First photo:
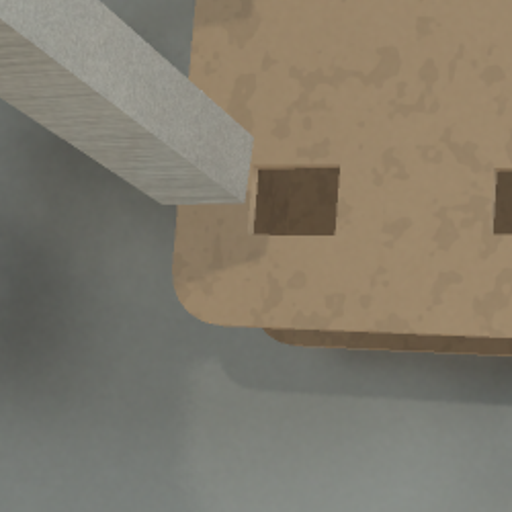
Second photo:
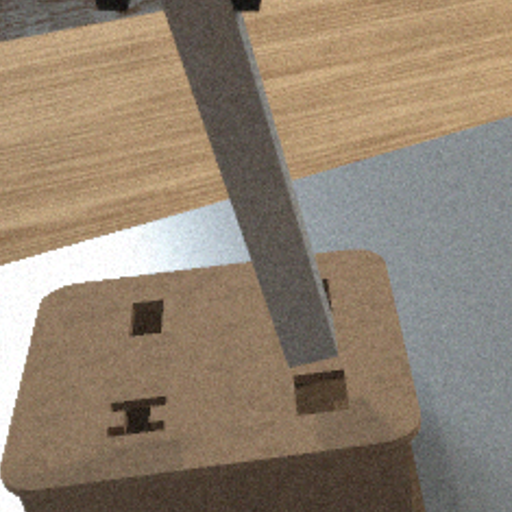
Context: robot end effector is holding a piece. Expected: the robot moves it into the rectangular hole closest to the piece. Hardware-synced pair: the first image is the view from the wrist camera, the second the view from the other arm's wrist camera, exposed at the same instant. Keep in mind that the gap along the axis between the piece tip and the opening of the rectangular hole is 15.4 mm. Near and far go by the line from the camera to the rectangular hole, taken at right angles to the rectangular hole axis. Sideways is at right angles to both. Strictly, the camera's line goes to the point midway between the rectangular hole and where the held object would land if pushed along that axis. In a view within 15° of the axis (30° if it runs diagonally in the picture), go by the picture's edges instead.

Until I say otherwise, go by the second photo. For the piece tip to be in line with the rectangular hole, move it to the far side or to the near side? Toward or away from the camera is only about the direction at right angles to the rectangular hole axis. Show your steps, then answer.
The second photo: leading end at [311, 342], rectangular hole at [320, 392]
The first photo: leading end at [208, 172], rectangular hole at [293, 199]
Let g be the gap along the axis, d the offset away from the second photo's camera, and s the offset to the right in the second photo
s ≈ -0.4 mm
In the second photo it looks 9.0 mm out along the axis: 0.81 g + 0.59 d = 9.0
In the first photo it looks 11.2 mm out along the axis: 0.41 g - 0.79 d - 0.45 s = 11.2
Solving: g = 15.4 mm, d = -5.9 mm
Answer: far side
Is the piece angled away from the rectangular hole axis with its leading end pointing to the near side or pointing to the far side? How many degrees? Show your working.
If it were straight, the piece would be seen about 57° from end-on
It's seen about 53° from end-on
Its rear end leans 57 - 53 = 4° to the near side, so its leading end points to the far side
Answer: far side, 4°
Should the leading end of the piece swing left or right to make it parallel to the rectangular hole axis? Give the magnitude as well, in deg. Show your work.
Leading end at [311, 342]
50 mm back along its center line: [226, 79]
If it were straight, that would be at [269, 61]
The difference has a component of 44.6 px left
At about 6.84 px/mm, that's 44.6 / 6.84 = 6.5 mm
Its rear end leans asin(6.5 / 50) = 7° that way, so its leading end points right
Answer: left, 7°
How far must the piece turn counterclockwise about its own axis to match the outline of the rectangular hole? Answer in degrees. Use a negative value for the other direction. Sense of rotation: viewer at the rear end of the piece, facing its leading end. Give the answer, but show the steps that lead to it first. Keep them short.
Across its leading end, its midline runs from [287, 348] to [335, 336]
Matched to the rectangular hole, that would run from [287, 348] to [335, 336]
So it's rolled about 0°
Answer: 0
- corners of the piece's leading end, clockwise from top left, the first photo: [173, 141], [254, 138], [245, 204], [163, 205]
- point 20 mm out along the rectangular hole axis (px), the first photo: [236, 165]
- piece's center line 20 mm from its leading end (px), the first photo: [125, 108]
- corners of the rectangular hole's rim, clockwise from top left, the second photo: [293, 375], [343, 369], [349, 408], [296, 416]
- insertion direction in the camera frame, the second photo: [0.05, 0.76, 0.65]
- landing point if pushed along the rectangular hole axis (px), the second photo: [321, 410]
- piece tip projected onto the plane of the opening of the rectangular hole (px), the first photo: [254, 197]
